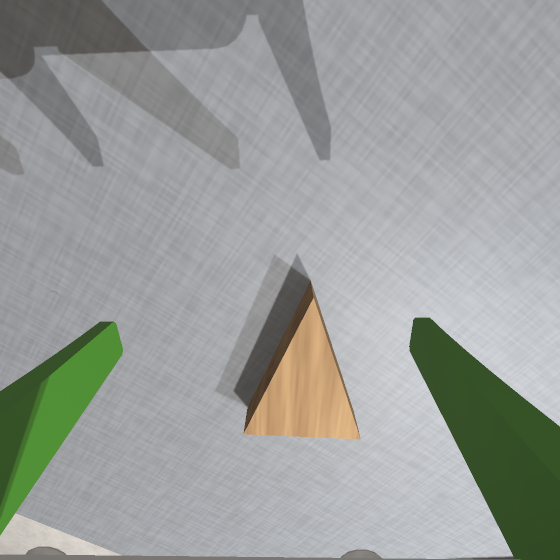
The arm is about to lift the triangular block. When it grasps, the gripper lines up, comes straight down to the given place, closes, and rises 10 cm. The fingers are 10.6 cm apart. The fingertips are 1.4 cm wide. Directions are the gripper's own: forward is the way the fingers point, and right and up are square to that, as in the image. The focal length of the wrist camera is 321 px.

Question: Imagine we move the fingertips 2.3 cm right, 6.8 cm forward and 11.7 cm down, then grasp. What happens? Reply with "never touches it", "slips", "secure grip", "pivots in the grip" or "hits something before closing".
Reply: secure grip

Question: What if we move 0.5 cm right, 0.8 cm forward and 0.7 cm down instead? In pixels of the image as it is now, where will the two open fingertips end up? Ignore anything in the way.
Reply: (146, 340) and (415, 337)

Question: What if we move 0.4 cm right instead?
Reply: (130, 336) and (422, 333)

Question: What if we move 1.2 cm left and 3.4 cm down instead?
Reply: (108, 407) and (368, 406)

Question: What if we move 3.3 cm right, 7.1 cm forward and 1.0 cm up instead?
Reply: (235, 249) and (428, 245)
